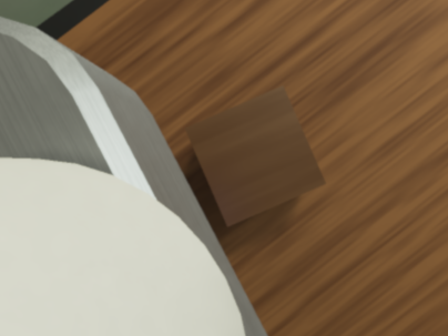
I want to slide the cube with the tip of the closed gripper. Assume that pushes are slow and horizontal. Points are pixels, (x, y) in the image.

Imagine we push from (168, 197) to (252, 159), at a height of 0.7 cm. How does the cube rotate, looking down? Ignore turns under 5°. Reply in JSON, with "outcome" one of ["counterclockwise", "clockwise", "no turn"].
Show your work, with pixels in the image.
In the image, it goes mostly right.
The center of mass is at (255, 157).
The push's line passes through the center of mass.
Pushing right, through the center of mass, slides it with almost no turn.
Answer: {"outcome": "no turn"}
